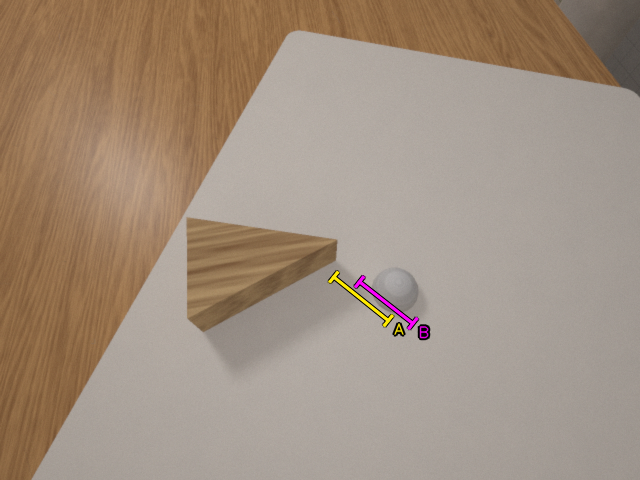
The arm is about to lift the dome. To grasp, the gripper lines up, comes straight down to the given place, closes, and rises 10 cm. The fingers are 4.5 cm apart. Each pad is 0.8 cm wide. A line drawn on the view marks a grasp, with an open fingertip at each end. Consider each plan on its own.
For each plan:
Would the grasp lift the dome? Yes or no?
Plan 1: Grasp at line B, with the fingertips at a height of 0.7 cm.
No
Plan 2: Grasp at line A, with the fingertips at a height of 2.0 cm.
No
